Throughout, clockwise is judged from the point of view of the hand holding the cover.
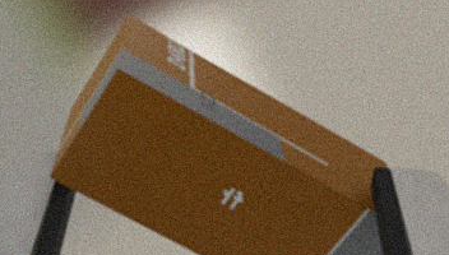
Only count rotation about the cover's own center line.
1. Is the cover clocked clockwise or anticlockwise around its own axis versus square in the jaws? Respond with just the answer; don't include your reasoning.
clockwise
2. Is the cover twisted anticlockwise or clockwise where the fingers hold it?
clockwise
